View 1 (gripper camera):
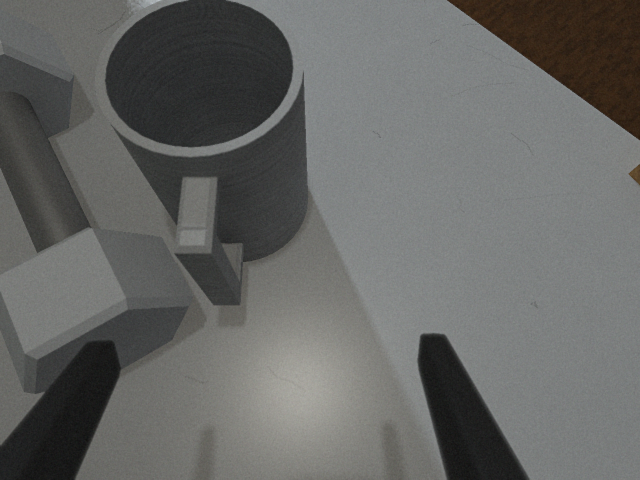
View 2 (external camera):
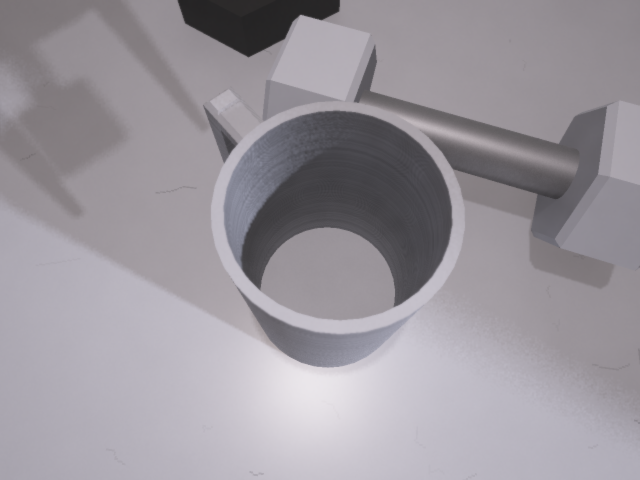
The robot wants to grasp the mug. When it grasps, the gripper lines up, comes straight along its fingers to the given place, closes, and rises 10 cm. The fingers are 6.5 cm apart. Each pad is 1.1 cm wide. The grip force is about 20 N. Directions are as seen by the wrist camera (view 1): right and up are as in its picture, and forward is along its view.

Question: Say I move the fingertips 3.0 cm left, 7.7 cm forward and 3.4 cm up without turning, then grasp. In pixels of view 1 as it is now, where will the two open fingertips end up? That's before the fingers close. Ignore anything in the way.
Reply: (121, 216) and (295, 213)

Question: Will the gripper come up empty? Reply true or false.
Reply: false
